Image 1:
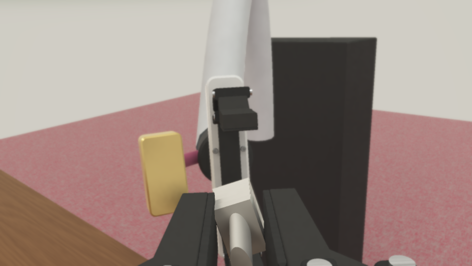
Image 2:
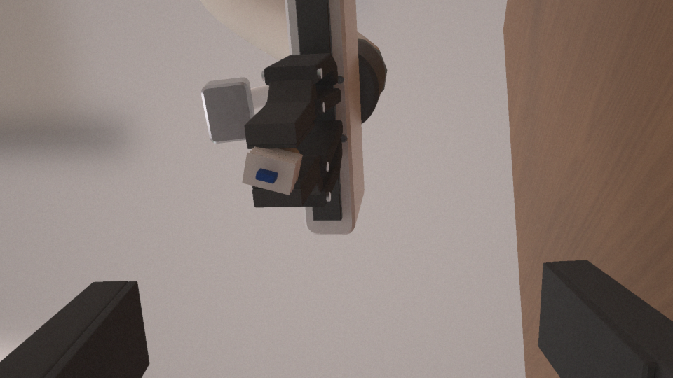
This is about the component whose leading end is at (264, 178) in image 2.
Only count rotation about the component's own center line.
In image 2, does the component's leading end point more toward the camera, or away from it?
toward

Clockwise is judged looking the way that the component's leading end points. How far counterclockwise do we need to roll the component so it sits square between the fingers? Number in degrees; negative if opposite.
-16

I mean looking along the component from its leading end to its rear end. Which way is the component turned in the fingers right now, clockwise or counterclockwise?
clockwise
